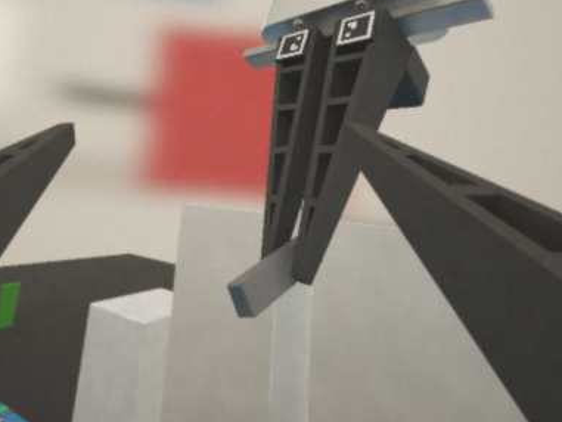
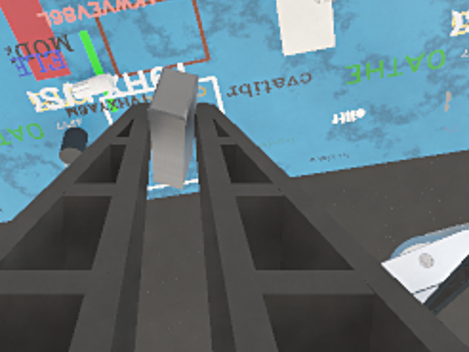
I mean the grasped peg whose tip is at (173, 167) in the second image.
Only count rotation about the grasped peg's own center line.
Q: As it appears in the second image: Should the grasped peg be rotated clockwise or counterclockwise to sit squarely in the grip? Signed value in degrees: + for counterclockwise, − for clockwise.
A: 16
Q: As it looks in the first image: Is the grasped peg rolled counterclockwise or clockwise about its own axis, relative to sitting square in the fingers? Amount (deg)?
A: Counterclockwise, 16°
